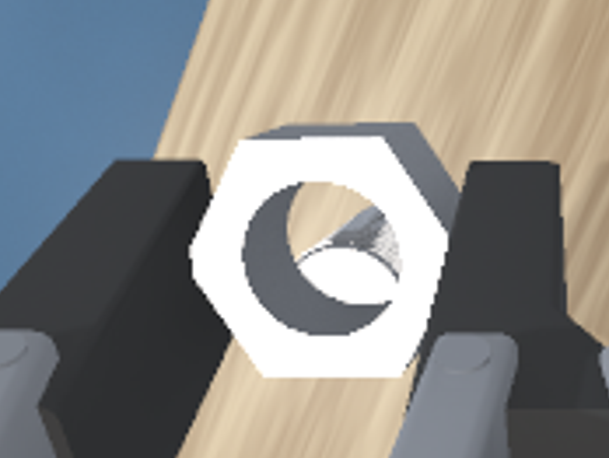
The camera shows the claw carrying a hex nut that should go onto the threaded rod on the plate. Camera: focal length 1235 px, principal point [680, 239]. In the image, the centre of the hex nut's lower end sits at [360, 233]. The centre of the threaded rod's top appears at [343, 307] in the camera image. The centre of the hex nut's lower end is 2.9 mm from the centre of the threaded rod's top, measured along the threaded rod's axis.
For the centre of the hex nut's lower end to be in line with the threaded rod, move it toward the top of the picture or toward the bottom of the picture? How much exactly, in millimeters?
9.7 mm down

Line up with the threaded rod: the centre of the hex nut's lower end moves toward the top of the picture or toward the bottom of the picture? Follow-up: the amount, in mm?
9.7 mm down
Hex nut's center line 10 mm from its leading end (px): [332, 252]
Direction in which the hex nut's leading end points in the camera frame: [0.04, -0.21, 0.98]
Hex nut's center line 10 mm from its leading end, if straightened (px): [336, 252]
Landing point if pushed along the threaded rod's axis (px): [366, 228]
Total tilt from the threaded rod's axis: 2 deg
